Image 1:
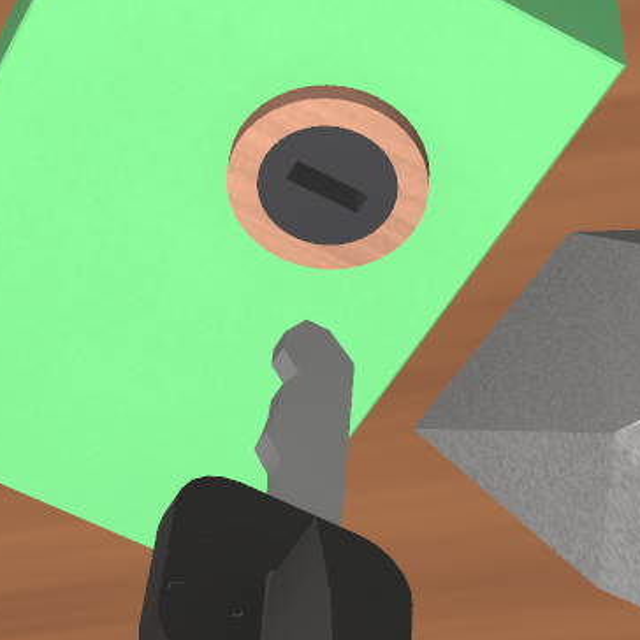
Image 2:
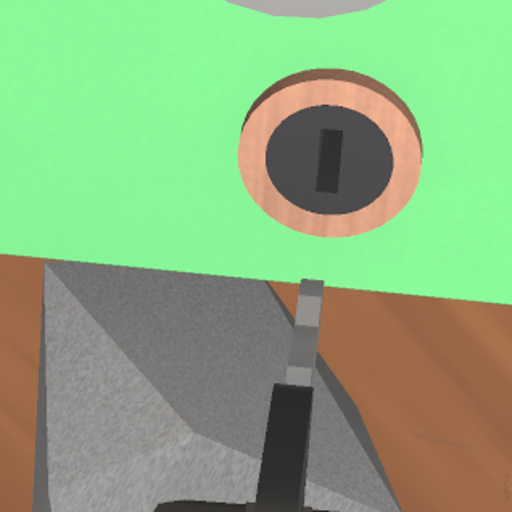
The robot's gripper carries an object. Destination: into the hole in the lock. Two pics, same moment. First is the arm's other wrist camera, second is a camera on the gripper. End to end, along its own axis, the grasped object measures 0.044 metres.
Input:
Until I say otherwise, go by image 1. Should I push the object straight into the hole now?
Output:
Yes. It's lined up and straight, so slide it straight in.

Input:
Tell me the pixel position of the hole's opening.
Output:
(327, 186)

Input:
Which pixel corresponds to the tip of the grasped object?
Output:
(312, 333)

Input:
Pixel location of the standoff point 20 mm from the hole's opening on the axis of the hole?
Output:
(314, 310)

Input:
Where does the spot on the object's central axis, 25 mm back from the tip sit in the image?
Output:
(290, 531)

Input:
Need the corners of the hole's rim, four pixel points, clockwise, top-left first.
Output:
(297, 160), (368, 195), (356, 213), (285, 178)

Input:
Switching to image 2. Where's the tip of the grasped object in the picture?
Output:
(312, 289)

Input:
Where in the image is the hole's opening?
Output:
(329, 161)

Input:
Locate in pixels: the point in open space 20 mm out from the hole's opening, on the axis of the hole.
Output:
(314, 269)

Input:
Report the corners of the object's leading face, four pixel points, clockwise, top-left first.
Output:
(301, 278), (324, 280), (322, 300), (300, 297)

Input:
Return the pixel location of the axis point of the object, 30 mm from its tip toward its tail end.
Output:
(282, 502)

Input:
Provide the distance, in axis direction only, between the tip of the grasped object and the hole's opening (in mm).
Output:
23 mm

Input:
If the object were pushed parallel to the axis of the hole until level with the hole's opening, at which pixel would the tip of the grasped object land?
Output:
(329, 161)

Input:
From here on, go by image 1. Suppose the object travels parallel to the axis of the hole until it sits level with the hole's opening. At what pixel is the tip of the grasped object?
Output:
(327, 186)
